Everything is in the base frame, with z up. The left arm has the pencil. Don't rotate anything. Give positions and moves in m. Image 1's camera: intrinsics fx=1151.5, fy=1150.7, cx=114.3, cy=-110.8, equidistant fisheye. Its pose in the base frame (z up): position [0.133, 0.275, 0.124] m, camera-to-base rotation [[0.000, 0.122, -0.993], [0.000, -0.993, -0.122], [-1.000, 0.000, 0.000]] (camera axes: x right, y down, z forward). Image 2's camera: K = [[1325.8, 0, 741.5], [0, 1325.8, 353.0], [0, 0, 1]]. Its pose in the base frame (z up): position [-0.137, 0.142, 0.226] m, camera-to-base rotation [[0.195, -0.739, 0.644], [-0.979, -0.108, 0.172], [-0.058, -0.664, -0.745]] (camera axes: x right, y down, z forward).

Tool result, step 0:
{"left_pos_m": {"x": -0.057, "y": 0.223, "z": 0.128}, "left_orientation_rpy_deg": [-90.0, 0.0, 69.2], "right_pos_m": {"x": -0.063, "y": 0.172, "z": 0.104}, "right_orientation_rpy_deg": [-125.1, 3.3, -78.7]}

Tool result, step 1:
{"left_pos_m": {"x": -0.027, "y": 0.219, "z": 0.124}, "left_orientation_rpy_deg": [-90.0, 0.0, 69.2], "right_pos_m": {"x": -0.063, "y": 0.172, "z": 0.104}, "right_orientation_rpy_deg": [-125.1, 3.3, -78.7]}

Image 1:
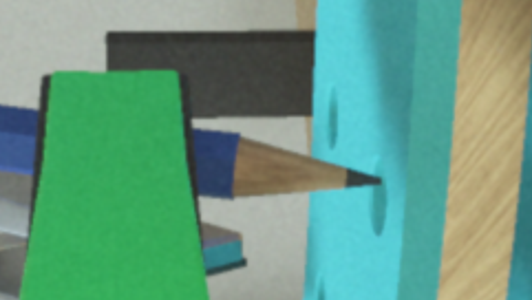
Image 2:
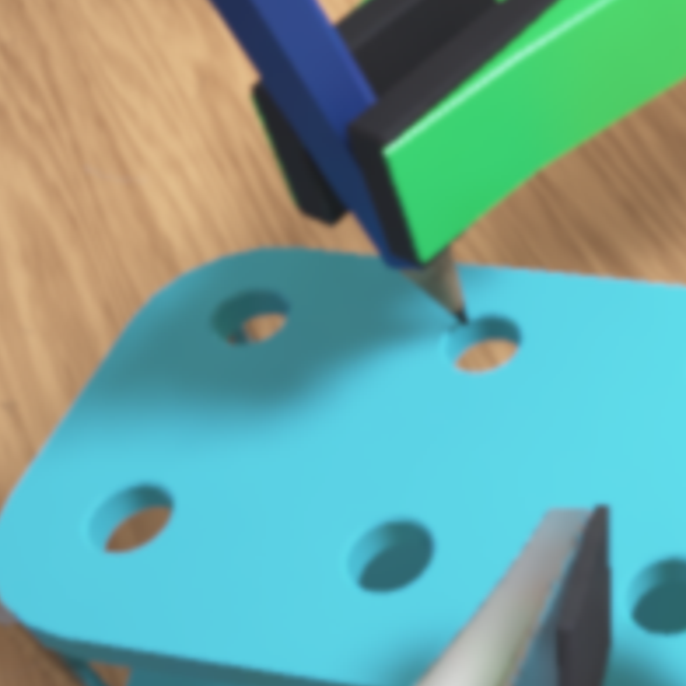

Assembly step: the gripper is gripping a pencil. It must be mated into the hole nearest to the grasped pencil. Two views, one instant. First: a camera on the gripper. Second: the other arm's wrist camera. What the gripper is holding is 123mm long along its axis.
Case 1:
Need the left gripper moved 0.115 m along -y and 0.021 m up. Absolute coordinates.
{"x": -0.027, "y": 0.104, "z": 0.145}
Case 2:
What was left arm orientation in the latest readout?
[-90.0, 0.0, 69.2]
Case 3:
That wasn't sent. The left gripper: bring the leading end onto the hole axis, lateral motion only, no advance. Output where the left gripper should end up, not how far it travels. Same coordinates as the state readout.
{"x": -0.030, "y": 0.216, "z": 0.124}
